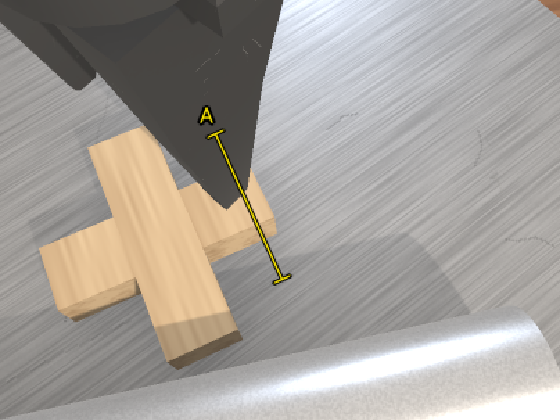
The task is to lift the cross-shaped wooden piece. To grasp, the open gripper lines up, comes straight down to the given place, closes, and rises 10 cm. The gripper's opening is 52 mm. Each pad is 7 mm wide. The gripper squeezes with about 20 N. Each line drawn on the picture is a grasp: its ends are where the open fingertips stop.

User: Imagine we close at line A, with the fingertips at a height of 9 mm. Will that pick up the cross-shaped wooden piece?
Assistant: Yes.
